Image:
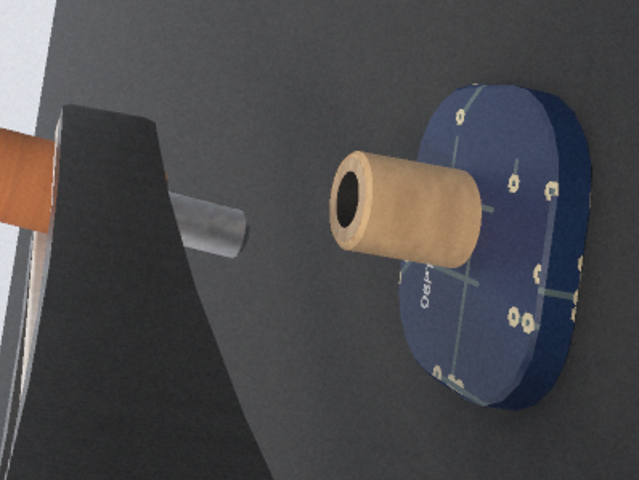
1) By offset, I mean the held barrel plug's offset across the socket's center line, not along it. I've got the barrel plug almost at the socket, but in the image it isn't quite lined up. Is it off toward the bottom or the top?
bottom
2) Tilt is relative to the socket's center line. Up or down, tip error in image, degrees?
Down 4°
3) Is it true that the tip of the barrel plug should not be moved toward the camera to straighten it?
No
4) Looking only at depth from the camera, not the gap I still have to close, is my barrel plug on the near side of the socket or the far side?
It's on the far side.
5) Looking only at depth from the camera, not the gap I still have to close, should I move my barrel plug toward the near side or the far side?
Toward the near side.
